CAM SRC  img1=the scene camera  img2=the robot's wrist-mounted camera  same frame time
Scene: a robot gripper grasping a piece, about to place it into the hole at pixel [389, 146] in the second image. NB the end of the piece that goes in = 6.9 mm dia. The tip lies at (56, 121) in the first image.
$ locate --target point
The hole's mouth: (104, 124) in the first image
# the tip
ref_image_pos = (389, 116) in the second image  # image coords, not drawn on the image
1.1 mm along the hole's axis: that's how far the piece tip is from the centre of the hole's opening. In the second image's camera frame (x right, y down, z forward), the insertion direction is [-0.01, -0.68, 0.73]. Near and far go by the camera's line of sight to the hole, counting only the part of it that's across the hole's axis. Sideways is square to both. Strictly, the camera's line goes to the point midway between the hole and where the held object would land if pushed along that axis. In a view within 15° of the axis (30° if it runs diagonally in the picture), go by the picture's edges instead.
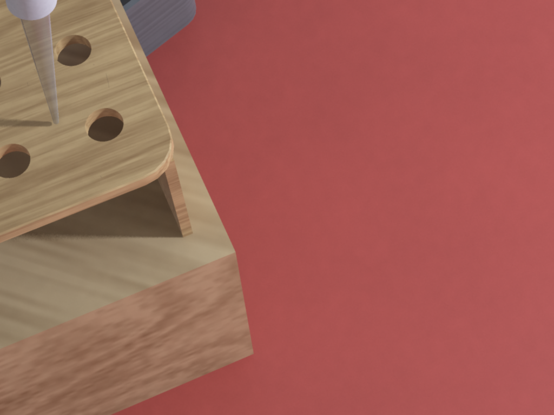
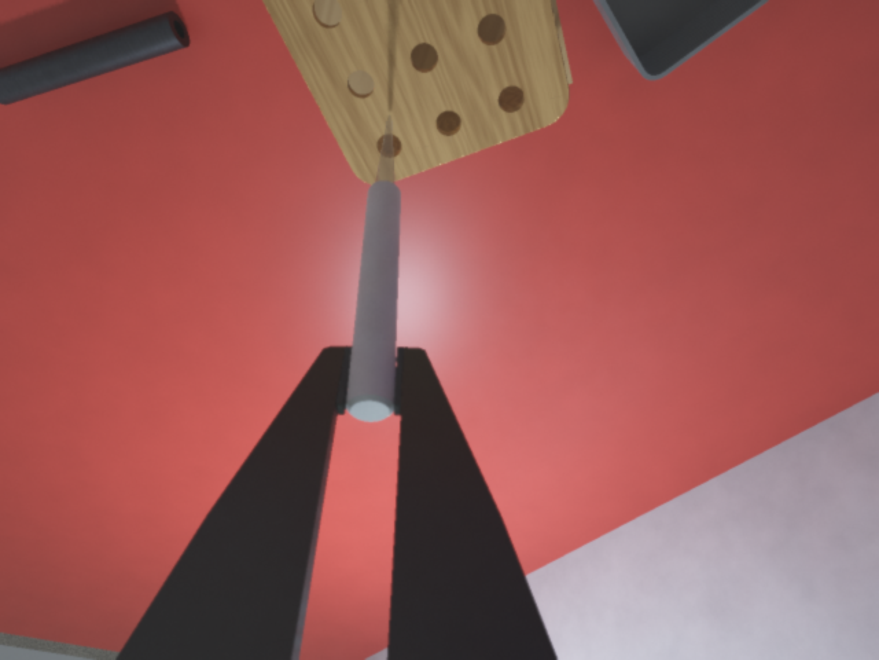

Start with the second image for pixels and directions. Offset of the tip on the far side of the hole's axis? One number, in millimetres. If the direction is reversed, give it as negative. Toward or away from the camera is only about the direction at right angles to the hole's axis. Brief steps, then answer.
The second image: tip at (389, 116), hole at (389, 146)
The first image: tip at (56, 121), hole at (104, 124)
Let g be the gap along the axis, d the offset away from the second image's camera, and s the offset to the right in the second image
s ≈ -1.4 mm
In the second image it looks -10.3 mm out along the axis: 0.42 g + 0.91 d + 0.01 s = -10.3
In the first image it looks 4.5 mm out along the axis: 0.53 g - 0.42 d + 0.74 s = 4.5
Solving: g = 1.1 mm, d = -11.8 mm
Final answer: -11.8
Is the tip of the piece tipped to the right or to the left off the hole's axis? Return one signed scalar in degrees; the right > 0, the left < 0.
-2
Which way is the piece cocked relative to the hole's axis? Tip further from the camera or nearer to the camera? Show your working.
If it were straight, the piece would be seen about 22° from end-on
It's seen about 28° from end-on
Its back end leans 28 - 22 = 6° further from the camera, so its tip points nearer to the camera
Final answer: nearer
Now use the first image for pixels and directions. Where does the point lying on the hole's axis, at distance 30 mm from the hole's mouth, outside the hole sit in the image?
(80, 57)
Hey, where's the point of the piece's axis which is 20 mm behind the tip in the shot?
(47, 76)
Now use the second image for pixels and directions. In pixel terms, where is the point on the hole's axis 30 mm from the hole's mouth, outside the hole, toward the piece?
(384, 183)
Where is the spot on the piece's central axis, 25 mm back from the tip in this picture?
(387, 153)
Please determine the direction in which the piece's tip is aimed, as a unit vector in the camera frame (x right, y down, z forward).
[-0.03, -0.76, 0.65]
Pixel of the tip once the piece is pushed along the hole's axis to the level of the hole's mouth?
(389, 115)
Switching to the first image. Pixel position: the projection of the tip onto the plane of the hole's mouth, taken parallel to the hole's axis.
(57, 124)
